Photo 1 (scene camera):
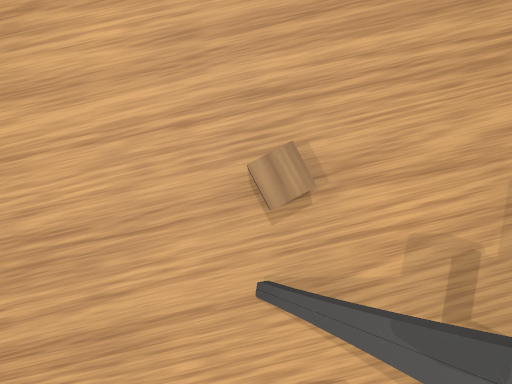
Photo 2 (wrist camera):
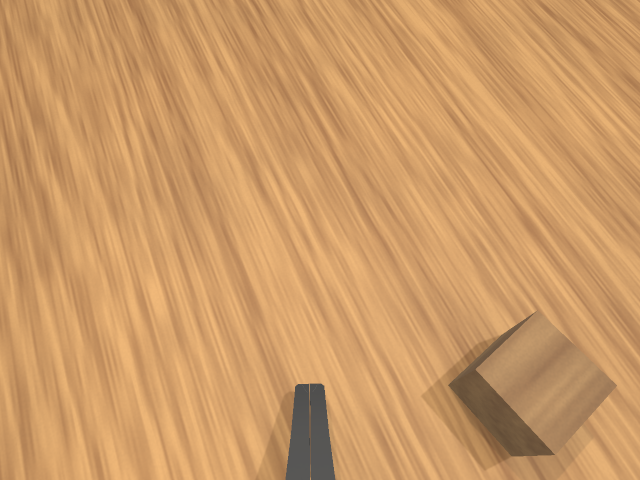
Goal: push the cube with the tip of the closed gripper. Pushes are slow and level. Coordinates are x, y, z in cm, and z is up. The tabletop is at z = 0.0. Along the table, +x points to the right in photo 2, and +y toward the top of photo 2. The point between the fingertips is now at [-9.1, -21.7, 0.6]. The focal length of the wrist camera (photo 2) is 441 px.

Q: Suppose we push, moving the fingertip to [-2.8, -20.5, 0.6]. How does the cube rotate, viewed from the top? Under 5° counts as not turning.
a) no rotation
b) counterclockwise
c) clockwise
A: c
